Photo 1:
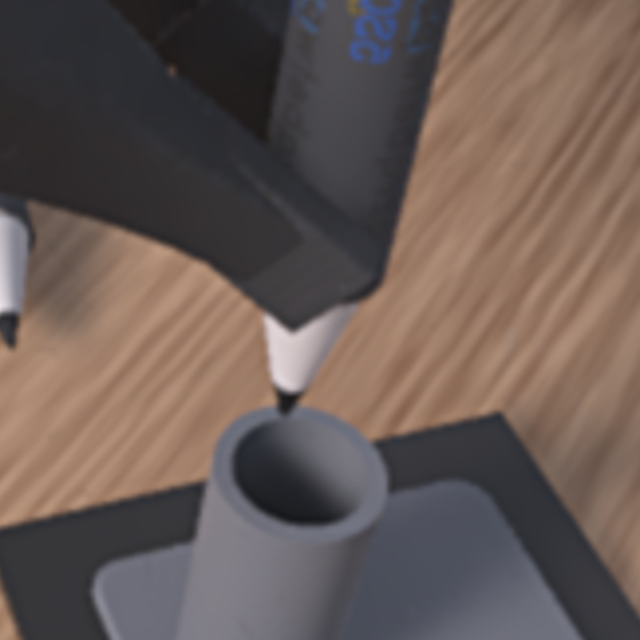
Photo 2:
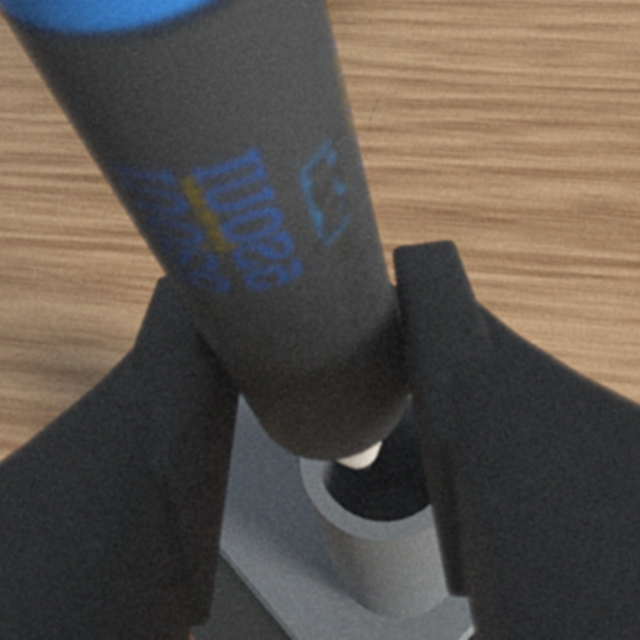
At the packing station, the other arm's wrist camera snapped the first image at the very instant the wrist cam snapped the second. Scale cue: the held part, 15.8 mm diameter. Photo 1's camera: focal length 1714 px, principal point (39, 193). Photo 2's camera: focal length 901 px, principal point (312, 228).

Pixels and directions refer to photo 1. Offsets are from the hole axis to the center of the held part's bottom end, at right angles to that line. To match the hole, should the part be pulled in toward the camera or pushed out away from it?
Pulled in
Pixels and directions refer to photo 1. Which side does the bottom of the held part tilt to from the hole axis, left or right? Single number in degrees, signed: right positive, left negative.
+1
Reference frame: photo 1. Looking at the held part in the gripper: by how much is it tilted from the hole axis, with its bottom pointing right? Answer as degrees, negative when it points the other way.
+1
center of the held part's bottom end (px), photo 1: (284, 412)
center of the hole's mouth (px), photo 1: (299, 471)
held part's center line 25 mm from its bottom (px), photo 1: (317, 256)
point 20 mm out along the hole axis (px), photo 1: (327, 361)
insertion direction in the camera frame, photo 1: [-0.06, 0.74, 0.67]
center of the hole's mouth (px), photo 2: (383, 455)
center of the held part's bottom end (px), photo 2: (364, 465)
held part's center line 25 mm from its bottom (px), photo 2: (329, 379)
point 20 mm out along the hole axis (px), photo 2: (374, 388)
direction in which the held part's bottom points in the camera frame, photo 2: [0.18, 0.55, 0.82]
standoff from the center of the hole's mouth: 6.8 mm
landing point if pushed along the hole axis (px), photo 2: (368, 484)
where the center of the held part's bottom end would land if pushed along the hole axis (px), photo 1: (275, 448)
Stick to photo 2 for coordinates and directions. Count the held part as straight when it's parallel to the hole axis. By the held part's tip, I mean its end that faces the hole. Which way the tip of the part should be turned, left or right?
It should be turned to the left.
